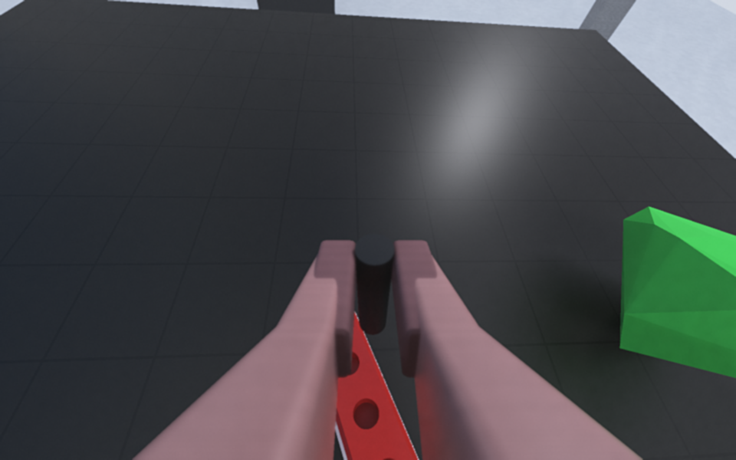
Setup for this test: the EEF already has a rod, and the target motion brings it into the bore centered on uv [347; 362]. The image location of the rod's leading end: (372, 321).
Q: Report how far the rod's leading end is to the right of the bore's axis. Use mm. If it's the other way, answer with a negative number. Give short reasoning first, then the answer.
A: Tip at (372, 321), bore at (347, 362)
Gap along the axis ≈ 37.0 mm
Pushed straight in, it lands at (371, 361)
Its miss has a component of 23.7 px to the right
Scale that way ≈ 2.6 px/mm
Offset = 23.7 / 2.6 = 9.1 mm
=> 9.1
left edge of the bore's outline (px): (335, 364)
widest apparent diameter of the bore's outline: 25 px
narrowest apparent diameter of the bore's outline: 23 px
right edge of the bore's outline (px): (359, 361)
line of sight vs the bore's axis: 17°
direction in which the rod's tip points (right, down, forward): [0.00, 0.67, 0.75]
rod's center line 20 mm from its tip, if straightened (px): (373, 285)
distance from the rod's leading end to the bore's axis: 9.1 mm
